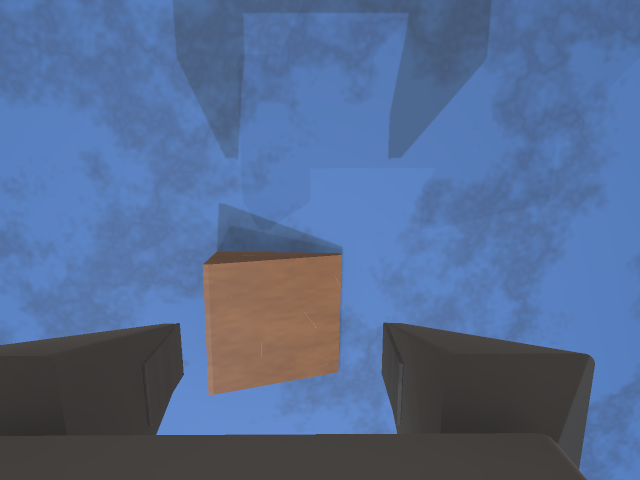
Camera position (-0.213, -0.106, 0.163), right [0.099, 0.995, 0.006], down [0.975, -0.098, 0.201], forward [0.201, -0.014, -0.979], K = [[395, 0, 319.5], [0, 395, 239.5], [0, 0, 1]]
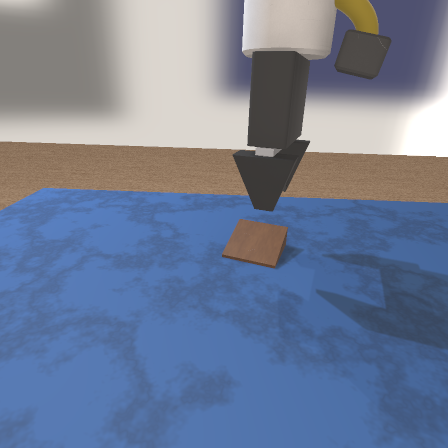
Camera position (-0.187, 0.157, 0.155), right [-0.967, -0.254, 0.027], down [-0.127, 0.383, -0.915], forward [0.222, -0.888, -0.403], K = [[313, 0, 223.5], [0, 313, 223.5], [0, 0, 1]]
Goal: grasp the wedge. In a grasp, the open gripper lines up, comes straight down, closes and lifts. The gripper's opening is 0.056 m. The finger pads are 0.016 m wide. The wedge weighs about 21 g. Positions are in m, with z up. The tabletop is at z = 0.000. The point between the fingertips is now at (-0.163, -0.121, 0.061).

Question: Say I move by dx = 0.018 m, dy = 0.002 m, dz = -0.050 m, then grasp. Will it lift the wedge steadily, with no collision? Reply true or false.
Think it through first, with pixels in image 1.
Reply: Open fingertips: (235, 331) and (370, 330)
Their height above the table: 0.010 m
Way in: a finger hits the wedge at (221, 327).
Answer: false

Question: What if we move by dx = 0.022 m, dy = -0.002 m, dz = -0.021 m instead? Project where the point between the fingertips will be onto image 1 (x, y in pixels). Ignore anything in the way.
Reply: (289, 379)

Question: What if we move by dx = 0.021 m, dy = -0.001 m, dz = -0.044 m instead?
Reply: (295, 344)

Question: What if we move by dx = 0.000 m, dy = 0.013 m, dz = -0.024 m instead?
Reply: (326, 311)

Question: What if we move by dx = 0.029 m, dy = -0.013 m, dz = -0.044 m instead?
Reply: (269, 366)

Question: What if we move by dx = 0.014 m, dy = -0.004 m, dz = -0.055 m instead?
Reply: (287, 319)
